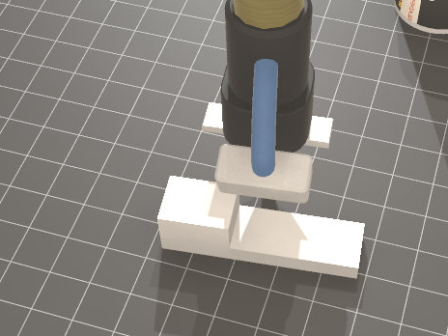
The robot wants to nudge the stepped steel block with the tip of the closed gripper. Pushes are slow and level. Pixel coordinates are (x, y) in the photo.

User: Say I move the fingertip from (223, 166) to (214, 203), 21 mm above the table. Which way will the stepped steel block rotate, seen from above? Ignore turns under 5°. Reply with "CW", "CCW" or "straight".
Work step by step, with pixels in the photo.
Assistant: In the photo, it goes mostly down.
The center of mass is at (239, 226). Projected to the push's height, it's at (238, 220).
The push's line passes left of the center of mass.
Pushing down, left of the center of mass, turns it counterclockwise.
Answer: CCW
